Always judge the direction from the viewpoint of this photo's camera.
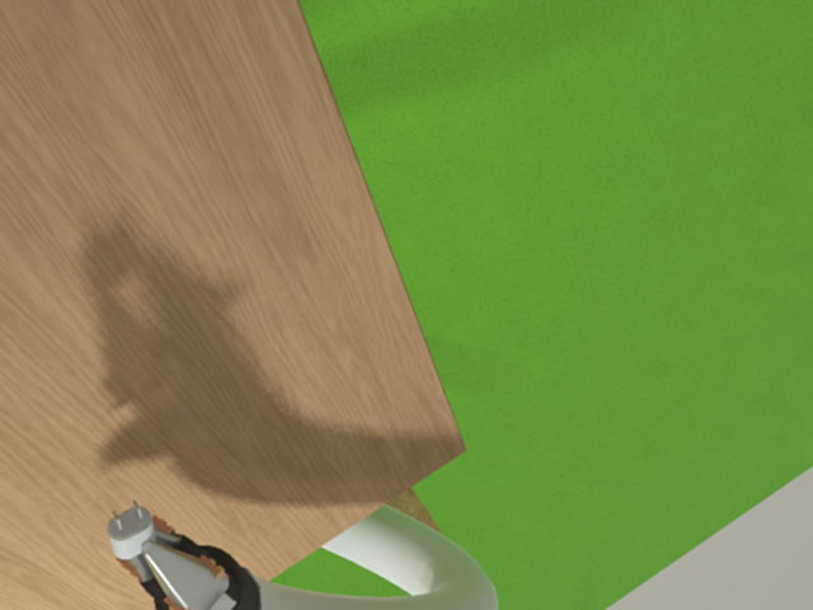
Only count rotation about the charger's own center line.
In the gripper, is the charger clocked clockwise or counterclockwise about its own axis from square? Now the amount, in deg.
Clockwise, 16 deg
